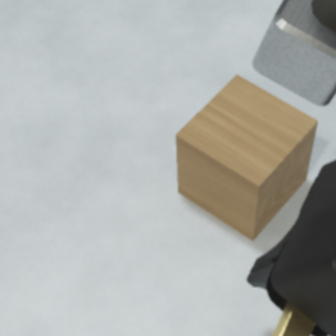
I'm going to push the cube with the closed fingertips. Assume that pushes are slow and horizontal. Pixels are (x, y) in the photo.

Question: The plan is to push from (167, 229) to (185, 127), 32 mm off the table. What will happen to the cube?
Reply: It slides, and turns clockwise by about 35° (seen from above).
